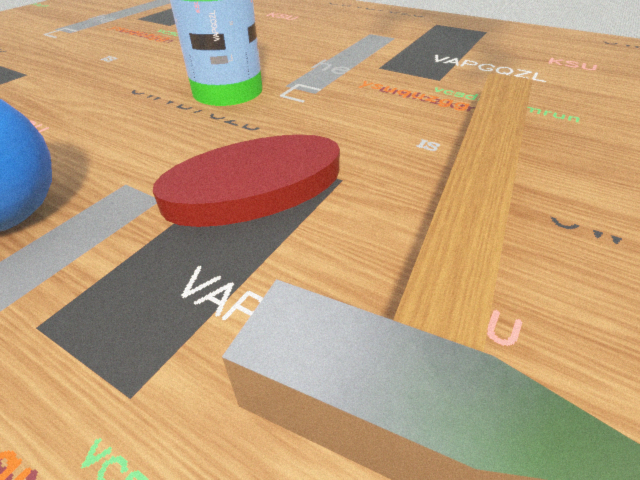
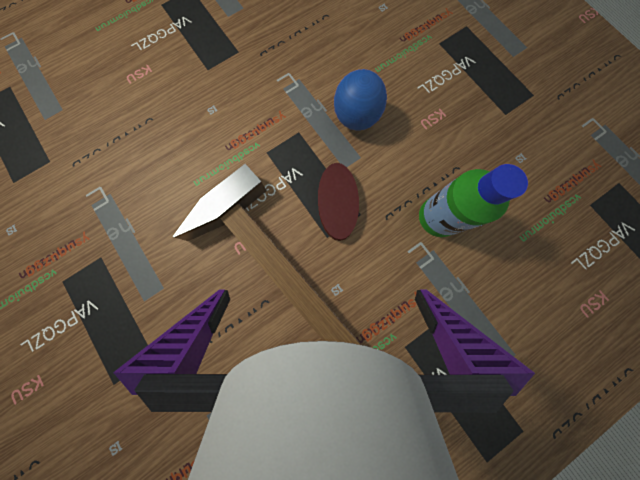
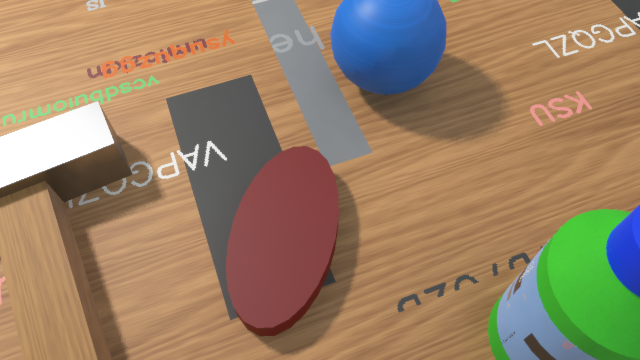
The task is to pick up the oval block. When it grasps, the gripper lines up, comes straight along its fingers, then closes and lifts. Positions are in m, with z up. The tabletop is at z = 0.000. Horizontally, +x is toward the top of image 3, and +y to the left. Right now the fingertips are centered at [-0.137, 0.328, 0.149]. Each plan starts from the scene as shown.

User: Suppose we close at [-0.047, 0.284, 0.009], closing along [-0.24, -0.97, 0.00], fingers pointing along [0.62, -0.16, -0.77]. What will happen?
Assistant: It's held firmly, and lifts cleanly.

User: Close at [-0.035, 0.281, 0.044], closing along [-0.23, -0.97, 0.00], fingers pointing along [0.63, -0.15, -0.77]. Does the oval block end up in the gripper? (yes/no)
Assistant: no

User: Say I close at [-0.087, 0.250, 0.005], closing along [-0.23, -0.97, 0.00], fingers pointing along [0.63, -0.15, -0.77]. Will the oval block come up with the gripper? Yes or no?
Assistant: No
